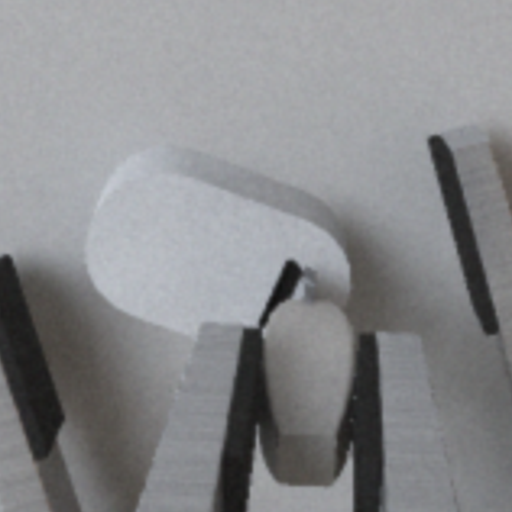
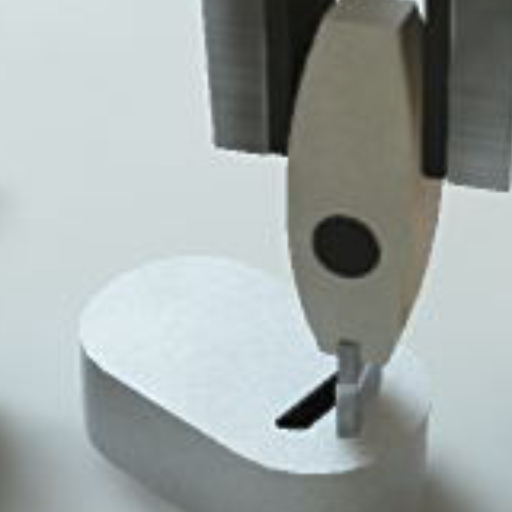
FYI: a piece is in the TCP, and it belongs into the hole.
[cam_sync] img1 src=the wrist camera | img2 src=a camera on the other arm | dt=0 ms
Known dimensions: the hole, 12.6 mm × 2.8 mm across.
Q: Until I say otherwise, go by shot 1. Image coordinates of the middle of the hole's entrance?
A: [281, 295]
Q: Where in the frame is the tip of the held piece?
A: [308, 297]
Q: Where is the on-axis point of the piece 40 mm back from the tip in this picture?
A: [306, 433]
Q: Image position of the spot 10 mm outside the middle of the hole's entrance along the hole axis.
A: [282, 324]
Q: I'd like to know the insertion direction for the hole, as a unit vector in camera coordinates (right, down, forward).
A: [-0.04, -0.29, 0.96]
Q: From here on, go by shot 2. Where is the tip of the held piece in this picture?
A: [361, 406]
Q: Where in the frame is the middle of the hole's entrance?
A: [323, 398]
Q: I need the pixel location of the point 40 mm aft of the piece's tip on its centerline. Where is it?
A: [369, 68]
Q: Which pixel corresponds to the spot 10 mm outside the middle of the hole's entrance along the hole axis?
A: [326, 322]
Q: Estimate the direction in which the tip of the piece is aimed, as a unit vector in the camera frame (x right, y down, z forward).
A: [0.00, 0.92, 0.38]
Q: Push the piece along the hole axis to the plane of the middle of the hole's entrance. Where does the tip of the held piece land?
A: [361, 408]
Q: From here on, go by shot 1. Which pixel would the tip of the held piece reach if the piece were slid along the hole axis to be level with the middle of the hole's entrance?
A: [308, 296]
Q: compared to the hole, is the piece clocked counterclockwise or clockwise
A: counterclockwise
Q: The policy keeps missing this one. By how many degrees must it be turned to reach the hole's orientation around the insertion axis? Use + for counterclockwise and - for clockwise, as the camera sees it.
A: -20°
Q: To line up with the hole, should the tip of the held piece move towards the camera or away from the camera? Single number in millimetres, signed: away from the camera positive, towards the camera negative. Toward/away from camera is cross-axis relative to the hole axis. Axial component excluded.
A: 0
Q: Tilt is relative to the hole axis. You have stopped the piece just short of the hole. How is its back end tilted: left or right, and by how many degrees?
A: Left, 2°
